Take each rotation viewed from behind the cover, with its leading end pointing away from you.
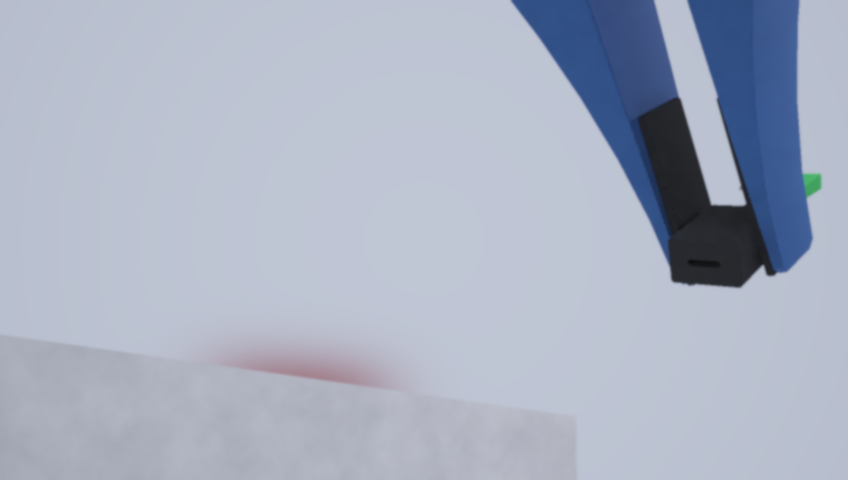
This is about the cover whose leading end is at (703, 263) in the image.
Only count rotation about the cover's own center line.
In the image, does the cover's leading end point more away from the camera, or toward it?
toward

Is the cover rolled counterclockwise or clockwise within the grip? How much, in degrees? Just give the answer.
counterclockwise, 12°
